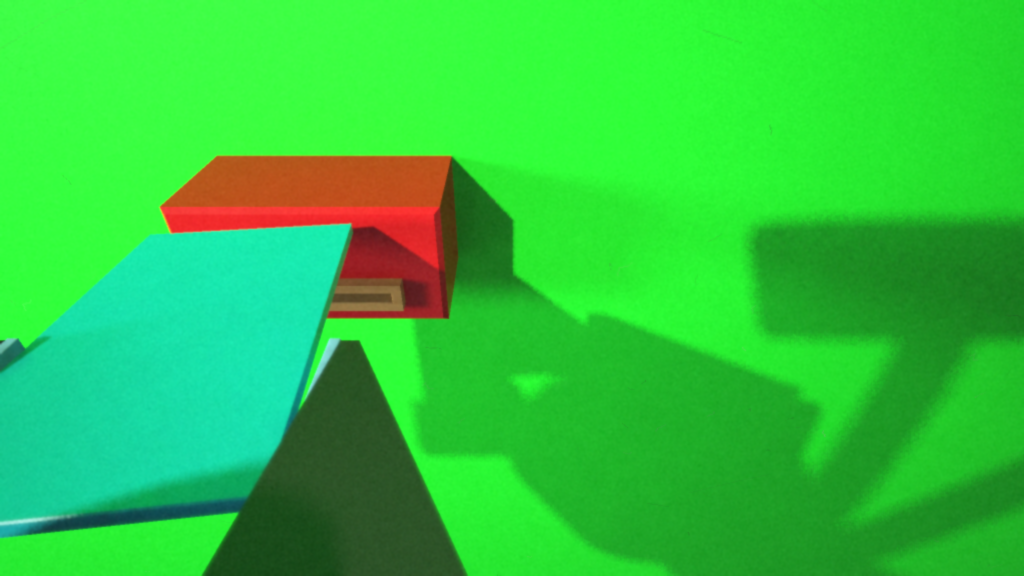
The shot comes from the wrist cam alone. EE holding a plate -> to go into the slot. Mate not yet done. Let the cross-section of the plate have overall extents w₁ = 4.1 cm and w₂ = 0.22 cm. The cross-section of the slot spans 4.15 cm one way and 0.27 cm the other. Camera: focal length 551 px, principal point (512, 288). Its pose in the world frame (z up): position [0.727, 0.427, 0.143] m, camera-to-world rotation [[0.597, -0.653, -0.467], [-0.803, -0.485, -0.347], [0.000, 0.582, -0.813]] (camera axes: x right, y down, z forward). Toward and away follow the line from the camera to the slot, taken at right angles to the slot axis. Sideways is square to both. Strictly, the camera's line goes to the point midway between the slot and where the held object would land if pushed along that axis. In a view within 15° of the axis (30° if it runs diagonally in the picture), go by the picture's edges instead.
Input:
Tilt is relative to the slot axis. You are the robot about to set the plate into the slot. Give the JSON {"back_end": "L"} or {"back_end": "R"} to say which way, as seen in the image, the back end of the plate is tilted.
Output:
{"back_end": "R"}

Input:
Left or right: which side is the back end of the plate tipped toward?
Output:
Right

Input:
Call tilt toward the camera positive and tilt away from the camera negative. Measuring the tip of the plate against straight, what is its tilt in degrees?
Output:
-9°

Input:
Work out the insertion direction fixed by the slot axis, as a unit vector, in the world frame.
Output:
[0.00, 0.00, -1.00]

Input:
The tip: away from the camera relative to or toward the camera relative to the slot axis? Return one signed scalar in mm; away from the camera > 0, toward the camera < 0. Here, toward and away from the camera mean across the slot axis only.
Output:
-14.0

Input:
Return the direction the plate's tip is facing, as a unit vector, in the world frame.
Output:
[-0.16, 0.04, -0.99]

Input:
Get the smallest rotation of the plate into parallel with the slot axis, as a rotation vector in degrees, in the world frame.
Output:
[-2, -9, 0]

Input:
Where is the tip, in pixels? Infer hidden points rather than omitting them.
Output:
(254, 233)

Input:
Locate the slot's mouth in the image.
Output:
(306, 298)

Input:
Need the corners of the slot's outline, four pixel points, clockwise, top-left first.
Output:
(220, 294), (391, 294), (392, 303), (223, 303)

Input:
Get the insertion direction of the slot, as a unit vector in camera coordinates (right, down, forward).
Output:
[0.00, -0.58, 0.81]

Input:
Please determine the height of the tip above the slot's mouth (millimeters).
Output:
5.3 mm

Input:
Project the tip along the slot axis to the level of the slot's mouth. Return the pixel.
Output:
(263, 221)
